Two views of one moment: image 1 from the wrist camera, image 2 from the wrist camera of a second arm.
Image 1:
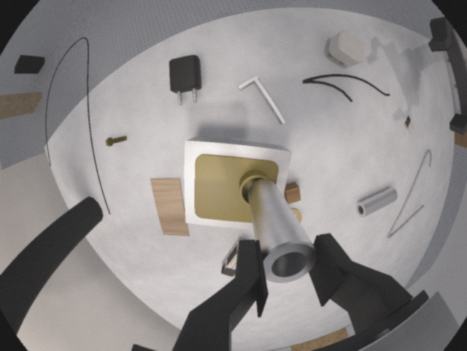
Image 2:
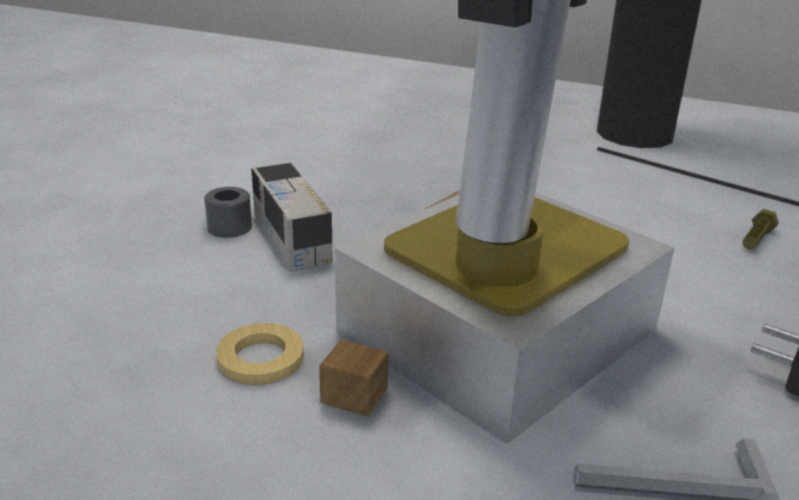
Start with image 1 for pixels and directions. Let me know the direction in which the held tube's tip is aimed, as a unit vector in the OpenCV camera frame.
[0.01, -0.30, 0.95]

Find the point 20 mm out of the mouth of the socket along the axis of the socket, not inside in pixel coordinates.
(259, 201)

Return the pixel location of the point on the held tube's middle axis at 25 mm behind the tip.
(267, 204)

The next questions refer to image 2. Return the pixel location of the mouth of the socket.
(500, 224)

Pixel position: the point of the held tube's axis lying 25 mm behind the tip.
(500, 167)

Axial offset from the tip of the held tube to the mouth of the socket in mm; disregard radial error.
2.3 mm

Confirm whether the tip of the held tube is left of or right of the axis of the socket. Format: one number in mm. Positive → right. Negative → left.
-3.6

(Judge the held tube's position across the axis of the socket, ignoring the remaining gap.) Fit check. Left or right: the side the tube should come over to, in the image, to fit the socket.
Right

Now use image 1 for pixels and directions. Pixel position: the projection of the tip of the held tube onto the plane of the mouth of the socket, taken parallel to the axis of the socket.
(262, 192)

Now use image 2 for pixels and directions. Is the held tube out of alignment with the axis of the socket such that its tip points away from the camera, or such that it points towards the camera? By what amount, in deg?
1 deg away

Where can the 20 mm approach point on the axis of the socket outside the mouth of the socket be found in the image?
(505, 179)

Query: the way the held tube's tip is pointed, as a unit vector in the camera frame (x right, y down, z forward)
[-0.08, 0.86, 0.51]

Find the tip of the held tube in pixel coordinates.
(492, 224)

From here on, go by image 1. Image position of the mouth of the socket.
(257, 192)

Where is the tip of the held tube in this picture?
(263, 193)

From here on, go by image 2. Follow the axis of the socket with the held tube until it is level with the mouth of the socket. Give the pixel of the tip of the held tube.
(491, 229)

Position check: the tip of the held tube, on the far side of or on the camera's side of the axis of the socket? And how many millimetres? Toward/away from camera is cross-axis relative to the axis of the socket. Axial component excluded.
4.6 mm to the camera's side

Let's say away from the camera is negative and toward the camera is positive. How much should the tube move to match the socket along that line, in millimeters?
-4.6 mm
